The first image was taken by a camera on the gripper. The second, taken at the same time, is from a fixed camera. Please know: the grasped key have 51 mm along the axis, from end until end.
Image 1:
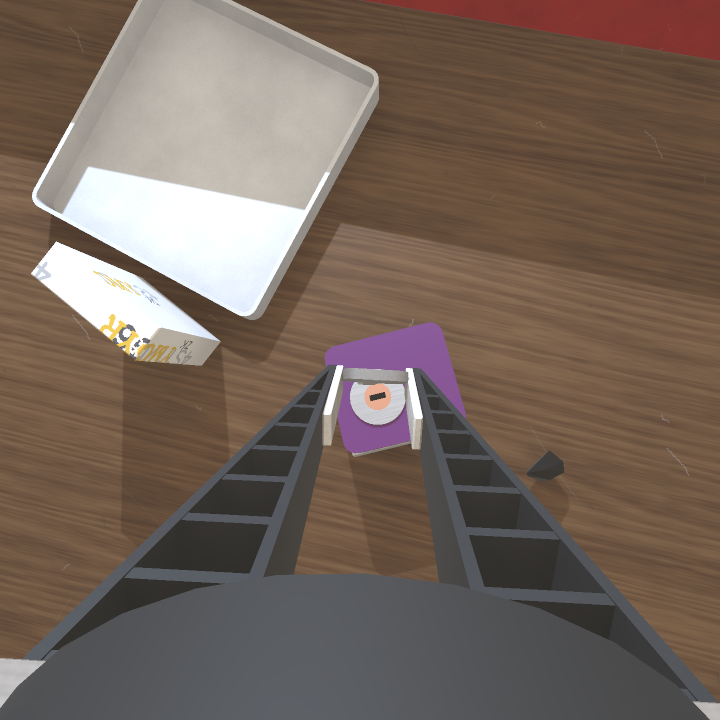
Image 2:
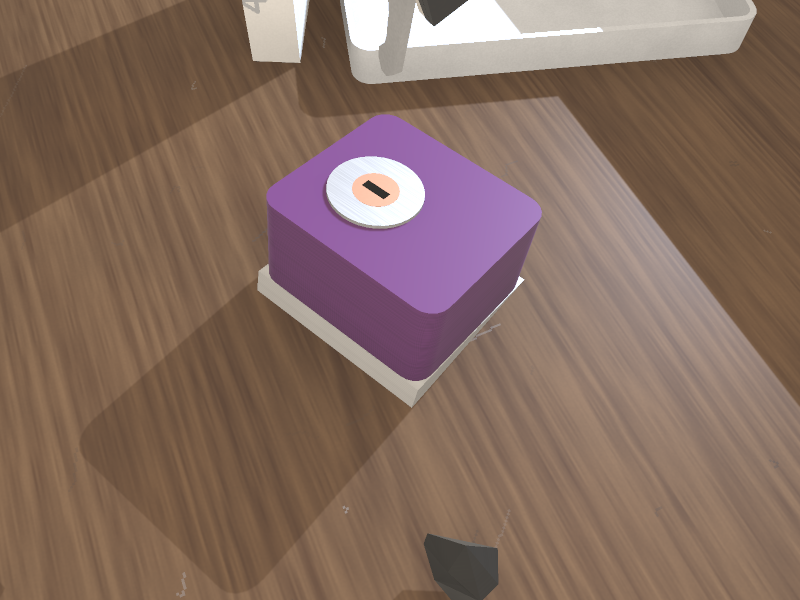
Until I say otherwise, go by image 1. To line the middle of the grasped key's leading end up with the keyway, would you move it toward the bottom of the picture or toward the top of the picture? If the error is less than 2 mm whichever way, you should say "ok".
Down

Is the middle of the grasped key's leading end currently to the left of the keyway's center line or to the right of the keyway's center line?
Left

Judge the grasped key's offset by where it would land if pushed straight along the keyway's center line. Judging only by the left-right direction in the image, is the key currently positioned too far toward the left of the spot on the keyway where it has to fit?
Yes

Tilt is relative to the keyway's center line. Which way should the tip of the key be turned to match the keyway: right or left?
Right

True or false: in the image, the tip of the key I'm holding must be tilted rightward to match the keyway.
True

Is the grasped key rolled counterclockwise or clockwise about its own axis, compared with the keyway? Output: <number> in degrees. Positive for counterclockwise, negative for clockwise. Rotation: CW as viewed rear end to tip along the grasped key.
-16.4

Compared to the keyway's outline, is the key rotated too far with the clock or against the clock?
with

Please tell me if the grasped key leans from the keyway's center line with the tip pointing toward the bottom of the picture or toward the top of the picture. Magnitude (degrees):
Up, 5.3°

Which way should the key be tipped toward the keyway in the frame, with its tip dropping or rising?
dropping
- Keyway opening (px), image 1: (377, 396)
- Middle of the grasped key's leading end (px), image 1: (364, 381)
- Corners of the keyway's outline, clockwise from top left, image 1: (369, 395), (384, 391), (386, 397), (370, 401)
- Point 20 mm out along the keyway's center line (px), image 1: (375, 391)
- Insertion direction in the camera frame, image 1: [0.09, 0.18, 0.98]
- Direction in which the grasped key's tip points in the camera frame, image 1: [-0.08, 0.09, 0.99]
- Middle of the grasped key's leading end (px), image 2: (388, 71)
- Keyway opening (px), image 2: (375, 189)
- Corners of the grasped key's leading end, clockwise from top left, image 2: (381, 69), (389, 66), (394, 73), (386, 76)
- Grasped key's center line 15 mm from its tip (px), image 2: (396, 24)
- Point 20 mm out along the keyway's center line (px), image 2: (382, 134)
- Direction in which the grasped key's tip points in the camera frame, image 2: [-0.14, 0.45, 0.88]
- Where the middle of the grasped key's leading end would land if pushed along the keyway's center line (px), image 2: (375, 179)
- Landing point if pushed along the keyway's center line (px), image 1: (370, 391)
